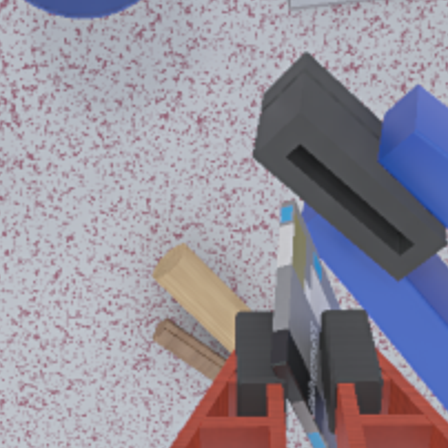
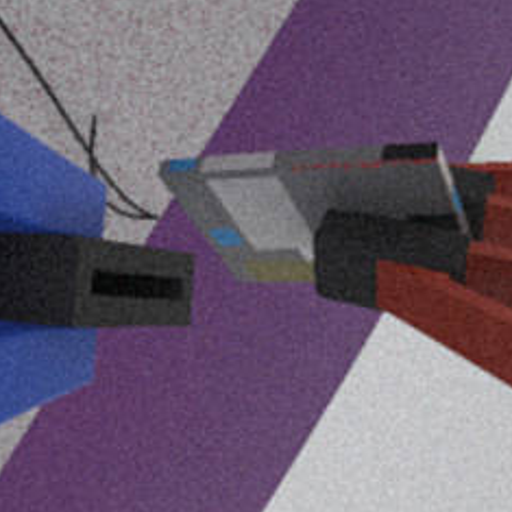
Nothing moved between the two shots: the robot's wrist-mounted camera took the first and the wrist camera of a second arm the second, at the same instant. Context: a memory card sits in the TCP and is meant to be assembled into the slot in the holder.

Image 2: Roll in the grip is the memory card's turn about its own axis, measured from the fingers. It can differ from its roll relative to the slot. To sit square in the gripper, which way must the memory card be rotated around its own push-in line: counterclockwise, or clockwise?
It must be rotated clockwise, by 21 degrees.

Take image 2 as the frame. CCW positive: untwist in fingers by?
-21°

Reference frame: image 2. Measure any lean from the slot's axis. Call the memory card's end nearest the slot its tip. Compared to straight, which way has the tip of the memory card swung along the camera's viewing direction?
Away from the camera

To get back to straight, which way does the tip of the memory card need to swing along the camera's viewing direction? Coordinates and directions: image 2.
Toward the camera

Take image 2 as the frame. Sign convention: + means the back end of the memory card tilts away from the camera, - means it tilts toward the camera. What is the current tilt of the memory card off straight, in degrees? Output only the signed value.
-5

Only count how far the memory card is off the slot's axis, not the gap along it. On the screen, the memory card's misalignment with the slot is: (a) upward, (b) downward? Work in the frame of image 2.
(a) upward

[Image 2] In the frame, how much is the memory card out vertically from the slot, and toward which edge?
7.9 mm, toward the top edge

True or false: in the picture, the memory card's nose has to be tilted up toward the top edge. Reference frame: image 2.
True

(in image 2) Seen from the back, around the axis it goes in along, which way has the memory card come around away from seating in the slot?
Clockwise

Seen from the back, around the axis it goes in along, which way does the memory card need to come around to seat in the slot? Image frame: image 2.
Counterclockwise

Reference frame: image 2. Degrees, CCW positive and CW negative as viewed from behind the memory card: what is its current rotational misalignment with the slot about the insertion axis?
-28°
